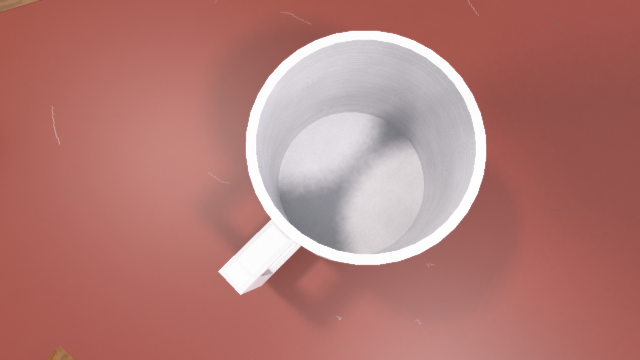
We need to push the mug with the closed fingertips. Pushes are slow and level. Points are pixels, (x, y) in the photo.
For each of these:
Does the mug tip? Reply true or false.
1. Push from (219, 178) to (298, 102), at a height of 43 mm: false
